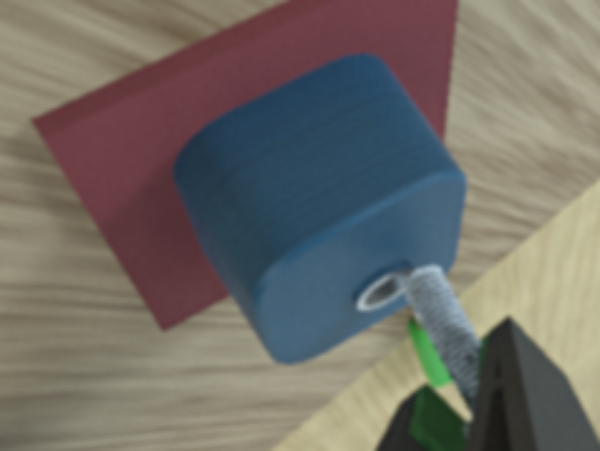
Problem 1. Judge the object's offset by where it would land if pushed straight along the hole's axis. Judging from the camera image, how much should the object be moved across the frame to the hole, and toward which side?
6 mm toward the left
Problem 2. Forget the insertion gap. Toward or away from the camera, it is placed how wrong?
Too far away from the camera
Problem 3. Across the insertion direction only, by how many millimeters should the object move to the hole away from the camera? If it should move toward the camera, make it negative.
-3 mm
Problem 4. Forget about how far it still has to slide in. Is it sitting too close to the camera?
No
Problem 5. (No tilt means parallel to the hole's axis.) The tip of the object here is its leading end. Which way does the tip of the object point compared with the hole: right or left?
Right
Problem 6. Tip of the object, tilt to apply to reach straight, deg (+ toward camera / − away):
5°
